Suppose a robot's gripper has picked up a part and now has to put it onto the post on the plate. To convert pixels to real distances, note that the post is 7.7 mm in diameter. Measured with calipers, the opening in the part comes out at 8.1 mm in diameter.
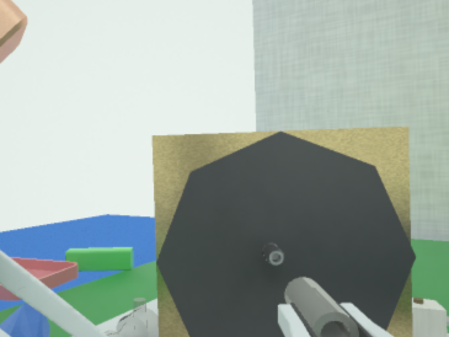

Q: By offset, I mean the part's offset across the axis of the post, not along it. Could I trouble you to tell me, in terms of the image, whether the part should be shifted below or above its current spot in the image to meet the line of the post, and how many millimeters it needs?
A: Above, 7.3 mm

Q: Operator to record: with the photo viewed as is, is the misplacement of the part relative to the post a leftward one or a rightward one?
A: Rightward

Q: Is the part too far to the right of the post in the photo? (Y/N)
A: Y
